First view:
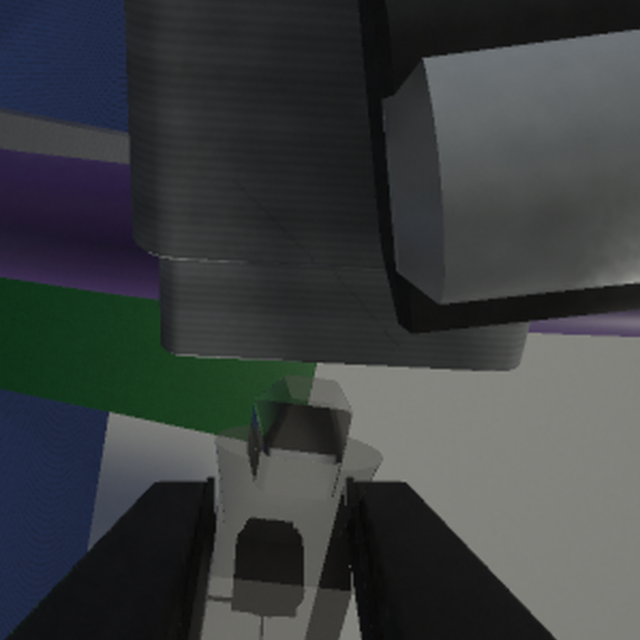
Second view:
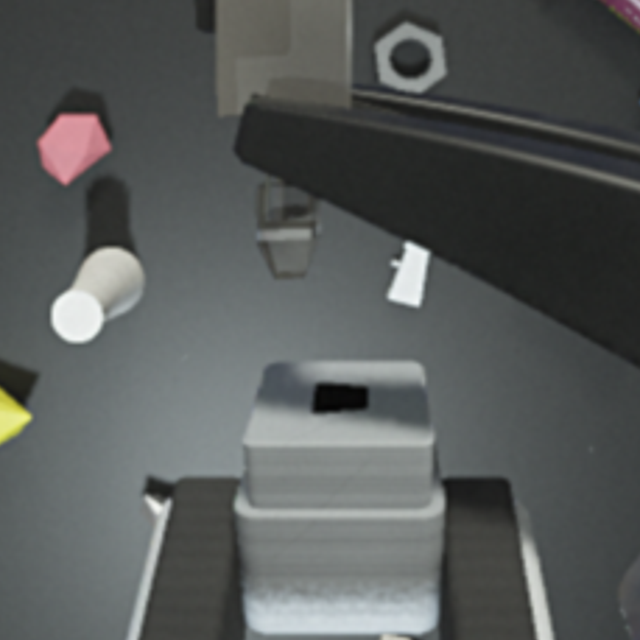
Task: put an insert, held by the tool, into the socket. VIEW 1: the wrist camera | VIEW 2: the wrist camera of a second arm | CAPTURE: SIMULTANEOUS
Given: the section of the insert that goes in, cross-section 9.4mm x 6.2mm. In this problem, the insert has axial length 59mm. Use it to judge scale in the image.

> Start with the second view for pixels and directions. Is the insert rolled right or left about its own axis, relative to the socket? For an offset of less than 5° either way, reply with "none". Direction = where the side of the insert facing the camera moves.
none

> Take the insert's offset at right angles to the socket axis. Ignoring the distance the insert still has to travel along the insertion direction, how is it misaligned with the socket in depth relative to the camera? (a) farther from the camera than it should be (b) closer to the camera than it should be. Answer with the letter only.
a

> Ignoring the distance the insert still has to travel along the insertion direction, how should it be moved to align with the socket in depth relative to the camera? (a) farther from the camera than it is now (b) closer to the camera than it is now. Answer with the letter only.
b

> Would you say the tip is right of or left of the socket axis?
left

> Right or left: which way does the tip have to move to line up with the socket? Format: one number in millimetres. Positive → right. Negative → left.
5.2

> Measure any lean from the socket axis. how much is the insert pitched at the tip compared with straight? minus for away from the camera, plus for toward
+5.2°

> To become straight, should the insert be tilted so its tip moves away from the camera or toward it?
It should be tilted so its tip moves away from the camera.
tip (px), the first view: [311, 388]
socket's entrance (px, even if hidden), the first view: [333, 283]
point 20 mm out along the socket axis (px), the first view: [312, 480]
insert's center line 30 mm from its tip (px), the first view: [265, 608]
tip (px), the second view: [290, 275]
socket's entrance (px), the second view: [340, 397]
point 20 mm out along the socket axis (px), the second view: [338, 225]
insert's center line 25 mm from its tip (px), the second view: [287, 45]
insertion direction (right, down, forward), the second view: [0.00, 0.86, 0.51]
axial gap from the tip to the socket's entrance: 14.4 mm
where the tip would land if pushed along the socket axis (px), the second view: [295, 396]
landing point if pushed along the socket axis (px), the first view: [324, 248]

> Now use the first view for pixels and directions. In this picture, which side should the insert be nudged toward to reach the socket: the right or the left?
It should be nudged toward the right.

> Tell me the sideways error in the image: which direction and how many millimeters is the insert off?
Left, 0.9 mm
